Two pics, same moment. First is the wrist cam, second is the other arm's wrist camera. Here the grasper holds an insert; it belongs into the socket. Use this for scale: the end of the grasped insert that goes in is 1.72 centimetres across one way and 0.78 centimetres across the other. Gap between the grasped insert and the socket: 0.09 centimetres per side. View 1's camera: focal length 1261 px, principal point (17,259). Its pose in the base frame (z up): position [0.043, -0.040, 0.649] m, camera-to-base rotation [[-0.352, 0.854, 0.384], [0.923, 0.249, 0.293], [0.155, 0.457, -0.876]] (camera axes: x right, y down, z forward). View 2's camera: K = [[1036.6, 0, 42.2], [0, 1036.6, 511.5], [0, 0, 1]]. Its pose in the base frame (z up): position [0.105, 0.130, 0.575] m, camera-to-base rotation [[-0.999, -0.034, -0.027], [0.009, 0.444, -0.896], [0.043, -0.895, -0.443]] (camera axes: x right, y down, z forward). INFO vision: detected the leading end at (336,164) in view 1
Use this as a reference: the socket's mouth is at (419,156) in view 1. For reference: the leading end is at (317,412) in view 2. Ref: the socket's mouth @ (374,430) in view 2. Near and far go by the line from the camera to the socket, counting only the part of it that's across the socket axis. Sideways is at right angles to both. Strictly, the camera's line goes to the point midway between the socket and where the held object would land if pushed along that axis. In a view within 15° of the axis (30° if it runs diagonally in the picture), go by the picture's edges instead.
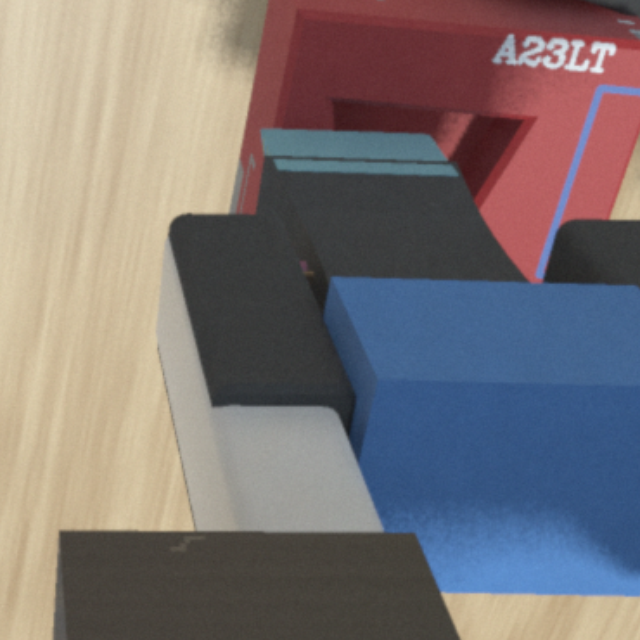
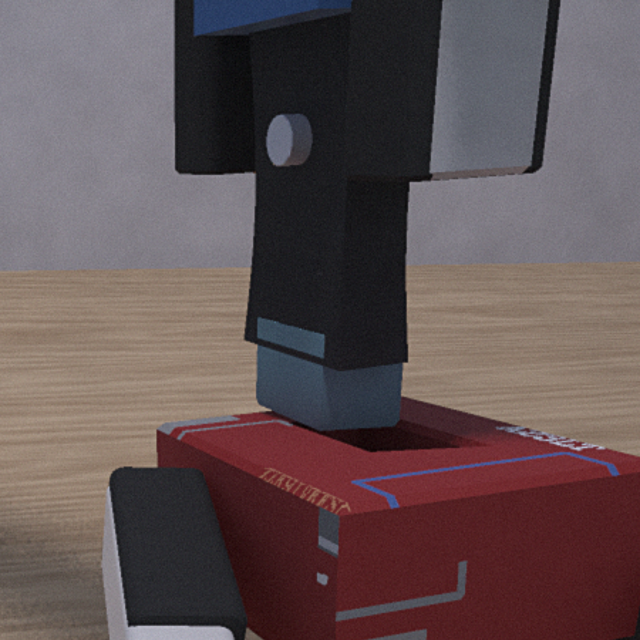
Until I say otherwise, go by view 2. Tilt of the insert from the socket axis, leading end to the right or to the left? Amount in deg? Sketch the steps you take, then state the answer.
Leading end at (317,412)
30 mm back along its center line: (330,115)
If it were straight, that would be at (325,116)
The difference has a component of 6.1 px to the right
At about 10.53 px/mm, that's 6.1 / 10.53 = 0.6 mm
Its rear end leans asin(0.6 / 30) = 1° that way, so its leading end points to the left
Answer: 1° left
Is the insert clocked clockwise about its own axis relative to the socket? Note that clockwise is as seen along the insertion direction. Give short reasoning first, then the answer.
Across its leading end, its midline runs from (287,417) to (347,408)
Matched to the socket, that would run from (287,416) to (347,408)
So it's rolled about 2° anticlockwise
Answer: No
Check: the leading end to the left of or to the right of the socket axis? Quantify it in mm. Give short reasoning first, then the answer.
Leading end at (317,412), socket at (374,430)
Gap along the axis ≈ 0.6 mm
Pushed straight in, it lands at (317,418)
Its miss has a component of 56.8 px to the left
Scale that way ≈ 9.97 px/mm
Offset = 56.8 / 9.97 = 5.7 mm
Answer: 5.7 mm left
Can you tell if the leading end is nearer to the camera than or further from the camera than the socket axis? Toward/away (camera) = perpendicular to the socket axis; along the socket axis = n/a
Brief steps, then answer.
View 2: leading end at (317,412), socket at (374,430)
View 1: leading end at (336,164), socket at (419,156)
Let g be the gap along the axis, d the offset away from view 2's camera, and s the offset to the right in view 2
s ≈ -5.7 mm
In view 2 it looks 1.8 mm out along the axis: 0.98 g + 0.21 d + 0.01 s = 1.8
In view 1 it looks -3.3 mm out along the axis: 0.48 g - 0.84 d - 0.27 s = -3.3
Solving: g = 0.6 mm, d = 6.1 mm
Answer: Further
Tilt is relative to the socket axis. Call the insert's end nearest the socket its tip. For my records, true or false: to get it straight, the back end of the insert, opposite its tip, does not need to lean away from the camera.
False
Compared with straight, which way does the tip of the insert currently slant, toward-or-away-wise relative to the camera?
Away from the camera
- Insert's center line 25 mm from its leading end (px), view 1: (406,292)
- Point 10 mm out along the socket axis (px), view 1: (444,199)
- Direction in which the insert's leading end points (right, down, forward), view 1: [-0.02, -0.50, 0.86]
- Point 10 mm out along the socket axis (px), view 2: (378,330)
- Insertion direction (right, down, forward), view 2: [0.05, 0.96, 0.28]
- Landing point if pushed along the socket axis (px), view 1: (335,161)
